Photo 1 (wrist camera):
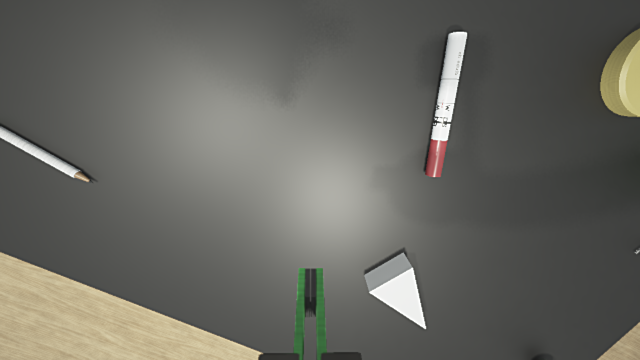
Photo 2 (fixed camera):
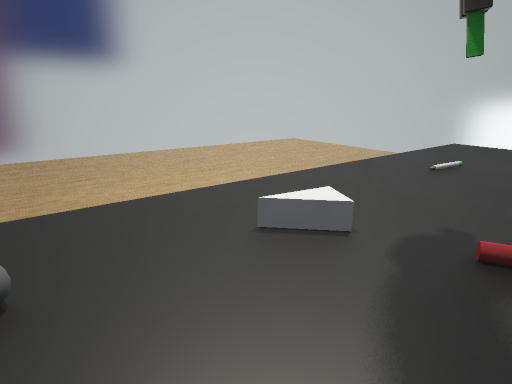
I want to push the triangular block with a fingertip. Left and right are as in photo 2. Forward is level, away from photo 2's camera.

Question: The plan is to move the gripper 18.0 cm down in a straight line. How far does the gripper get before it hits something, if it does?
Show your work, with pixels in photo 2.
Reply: Path of the gripper's tip: (474, 56) to (446, 216)
Height above the table: 17.2 cm to -0.8 cm
After 17.1 cm, a finger hits the table at (440, 209).
Answer: About 17.1 cm
